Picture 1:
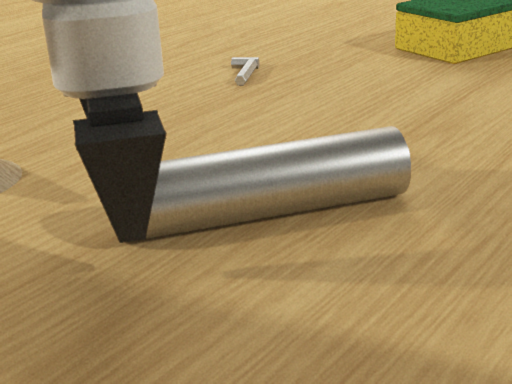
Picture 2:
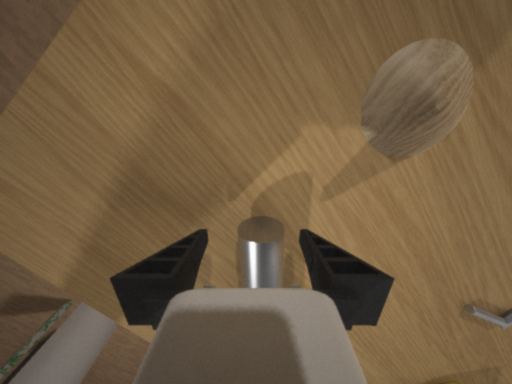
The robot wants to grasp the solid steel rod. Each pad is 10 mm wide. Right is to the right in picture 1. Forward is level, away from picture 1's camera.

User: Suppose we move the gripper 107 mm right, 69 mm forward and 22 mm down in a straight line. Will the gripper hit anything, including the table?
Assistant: Yes.
